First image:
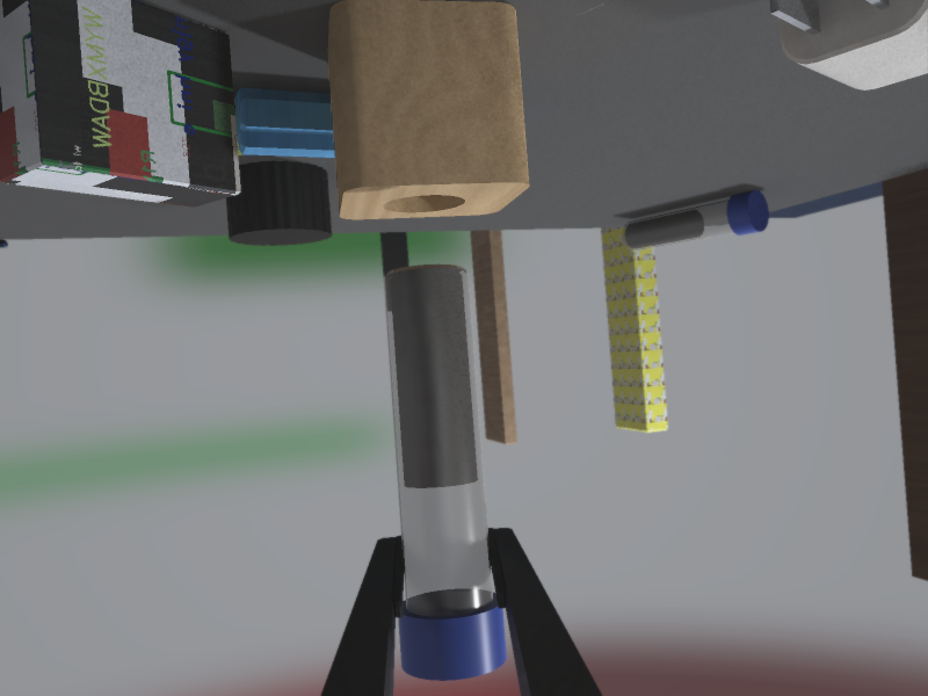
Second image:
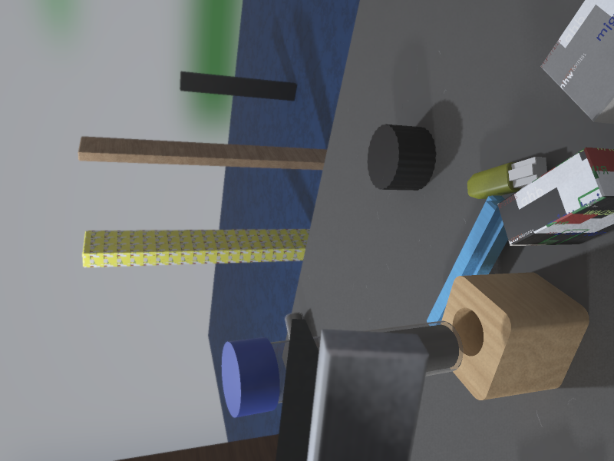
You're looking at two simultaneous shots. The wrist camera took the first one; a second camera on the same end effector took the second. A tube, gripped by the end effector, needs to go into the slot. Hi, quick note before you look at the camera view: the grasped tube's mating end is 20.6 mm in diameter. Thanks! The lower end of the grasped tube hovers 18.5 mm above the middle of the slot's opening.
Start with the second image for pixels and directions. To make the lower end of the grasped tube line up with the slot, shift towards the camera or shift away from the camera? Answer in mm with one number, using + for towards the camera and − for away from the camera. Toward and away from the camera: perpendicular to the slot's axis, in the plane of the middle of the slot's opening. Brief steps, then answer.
The second image: tip at (447, 345), slot at (467, 331)
The first image: tip at (425, 271), slot at (423, 204)
Let g be the gap along the axis, d the offset away from the second image's camera, and s the offset downward in the second image
s ≈ 4.9 mm
In the second image it looks 8.7 mm out along the axis: 0.79 g + 0.61 d - 0.01 s = 8.7
In the first image it looks 16.0 mm out along the axis: 0.98 g + 0.17 d - 0.1 s = 16.0
Solving: g = 18.5 mm, d = -9.6 mm
So: -9.6
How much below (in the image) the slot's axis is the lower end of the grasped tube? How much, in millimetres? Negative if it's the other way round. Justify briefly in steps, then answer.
Tip at (447, 345), slot at (467, 331)
Gap along the axis ≈ 18.5 mm
Pushed straight in, it lands at (483, 341)
Its miss has a component of 11.6 px down in the image
Scale that way ≈ 2.36 px/mm
Offset = 11.6 / 2.36 = 4.9 mm
So: +4.9
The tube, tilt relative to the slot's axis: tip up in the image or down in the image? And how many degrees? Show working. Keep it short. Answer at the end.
Tip at (447, 345)
50 mm back along its center line: (340, 362)
If it were straight, that would be at (337, 357)
The difference has a component of 4.5 px down in the image
At about 2.76 px/mm, that's 4.5 / 2.76 = 1.6 mm
Its tail end leans asin(1.6 / 50) = 2° that way, so its tip points up in the image
So: Up, 2°
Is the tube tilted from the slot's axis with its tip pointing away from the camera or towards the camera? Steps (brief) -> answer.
If it were straight, the tube would be seen about 55° from end-on
It's seen about 51° from end-on
Its tail end leans 55 - 51 = 4° towards the camera, so its tip points away from the camera
So: Away
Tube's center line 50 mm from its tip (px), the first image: (440, 479)
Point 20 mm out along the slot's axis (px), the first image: (429, 281)
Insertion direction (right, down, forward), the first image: [-0.08, -1.00, 0.00]
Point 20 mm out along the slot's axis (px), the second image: (429, 335)
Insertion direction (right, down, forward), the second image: [0.94, -0.01, 0.35]
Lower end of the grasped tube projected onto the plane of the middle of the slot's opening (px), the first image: (419, 195)
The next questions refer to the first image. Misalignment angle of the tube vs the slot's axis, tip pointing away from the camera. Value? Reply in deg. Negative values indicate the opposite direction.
+4
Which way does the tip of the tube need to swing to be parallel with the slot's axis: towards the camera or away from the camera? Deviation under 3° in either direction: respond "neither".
Towards
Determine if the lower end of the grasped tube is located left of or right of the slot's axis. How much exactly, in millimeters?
Left, 0.9 mm
